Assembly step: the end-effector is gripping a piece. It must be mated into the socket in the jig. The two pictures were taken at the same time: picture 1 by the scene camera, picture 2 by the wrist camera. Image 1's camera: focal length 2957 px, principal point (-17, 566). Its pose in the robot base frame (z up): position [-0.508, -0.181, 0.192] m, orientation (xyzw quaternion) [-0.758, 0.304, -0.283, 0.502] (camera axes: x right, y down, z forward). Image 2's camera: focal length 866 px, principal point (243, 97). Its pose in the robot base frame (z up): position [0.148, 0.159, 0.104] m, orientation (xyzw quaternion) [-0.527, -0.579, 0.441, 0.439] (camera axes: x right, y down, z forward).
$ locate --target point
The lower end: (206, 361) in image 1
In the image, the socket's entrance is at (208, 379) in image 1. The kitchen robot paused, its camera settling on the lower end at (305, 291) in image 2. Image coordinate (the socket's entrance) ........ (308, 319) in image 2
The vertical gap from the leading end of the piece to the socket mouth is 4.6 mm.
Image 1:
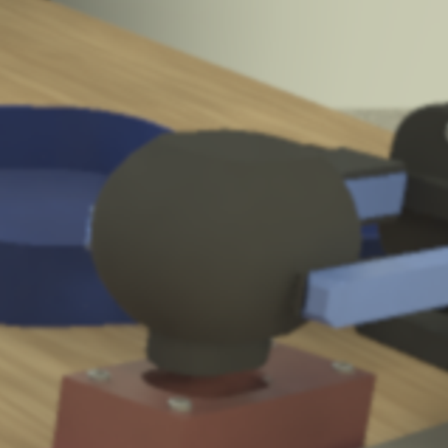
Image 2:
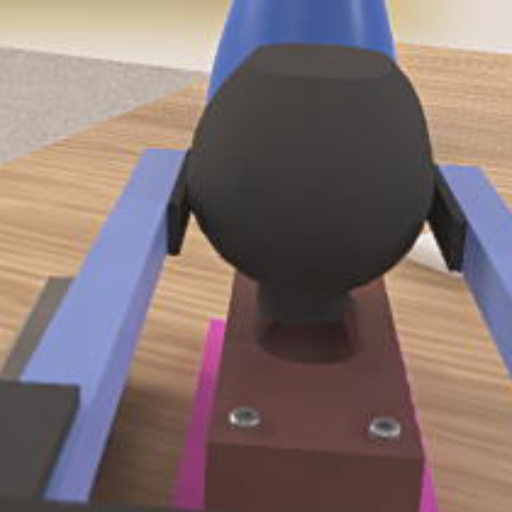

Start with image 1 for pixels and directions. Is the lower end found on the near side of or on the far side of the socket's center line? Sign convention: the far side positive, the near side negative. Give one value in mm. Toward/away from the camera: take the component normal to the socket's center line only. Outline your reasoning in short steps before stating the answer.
Image 1: lower end at (206, 361), socket at (208, 379)
Image 2: lower end at (305, 291), socket at (308, 319)
Let g be the gap along the axis, d the offset away from image 1's camera, and s the offset to the right in image 1
s ≈ -0.9 mm
In image 1 it looks 3.7 mm out along the axis: 0.96 g + 0.27 d = 3.7
In image 2 it looks 5.4 mm out along the axis: 0.89 g - 0.36 d - 0.28 s = 5.4
Solving: g = 4.6 mm, d = -2.8 mm
So: -2.8
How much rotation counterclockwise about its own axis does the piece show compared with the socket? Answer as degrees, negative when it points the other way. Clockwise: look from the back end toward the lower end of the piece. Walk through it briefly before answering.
Across its lower end, its midline runs from (177, 350) to (235, 372)
Matched to the socket, that would run from (175, 350) to (238, 372)
So it's rolled about 5° clockwise
So: -5
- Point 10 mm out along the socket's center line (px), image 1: (215, 333)
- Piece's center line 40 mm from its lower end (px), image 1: (235, 176)
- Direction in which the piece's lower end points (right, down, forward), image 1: [-0.12, 0.93, 0.34]
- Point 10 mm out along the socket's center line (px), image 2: (311, 272)
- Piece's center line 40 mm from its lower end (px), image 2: (317, 93)
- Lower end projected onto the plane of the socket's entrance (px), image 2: (303, 312)
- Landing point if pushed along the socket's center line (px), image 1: (203, 382)
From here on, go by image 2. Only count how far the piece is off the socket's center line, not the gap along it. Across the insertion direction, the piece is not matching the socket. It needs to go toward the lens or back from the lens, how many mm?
Toward the lens, 2.8 mm.
